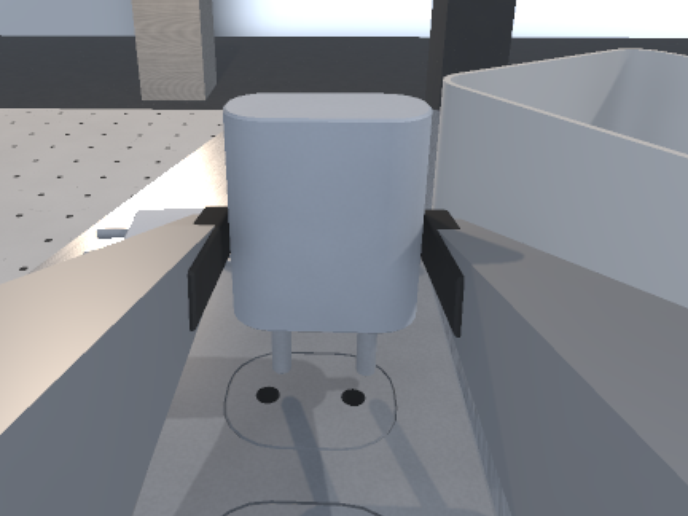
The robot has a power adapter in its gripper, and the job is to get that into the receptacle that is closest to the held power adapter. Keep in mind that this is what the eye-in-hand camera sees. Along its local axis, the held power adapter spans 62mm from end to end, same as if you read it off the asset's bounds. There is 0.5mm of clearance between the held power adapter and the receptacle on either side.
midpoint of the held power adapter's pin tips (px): (323, 370)

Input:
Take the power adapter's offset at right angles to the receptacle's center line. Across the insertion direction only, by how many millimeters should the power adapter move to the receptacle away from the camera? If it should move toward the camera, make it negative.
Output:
-5 mm
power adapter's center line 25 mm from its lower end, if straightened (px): (324, 275)
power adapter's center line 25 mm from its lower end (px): (324, 275)

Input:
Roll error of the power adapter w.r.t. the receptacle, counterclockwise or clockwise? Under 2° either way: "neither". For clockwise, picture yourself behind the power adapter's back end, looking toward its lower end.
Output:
neither

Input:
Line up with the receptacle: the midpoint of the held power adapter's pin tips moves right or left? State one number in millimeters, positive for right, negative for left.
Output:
-3

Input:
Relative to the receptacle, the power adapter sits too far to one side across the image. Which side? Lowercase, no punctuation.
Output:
right
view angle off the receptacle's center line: 48.0°
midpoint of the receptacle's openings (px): (310, 396)
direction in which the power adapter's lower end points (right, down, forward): [0.01, 0.92, 0.39]
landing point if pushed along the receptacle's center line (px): (323, 381)

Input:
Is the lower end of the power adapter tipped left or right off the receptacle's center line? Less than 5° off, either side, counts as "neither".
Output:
neither
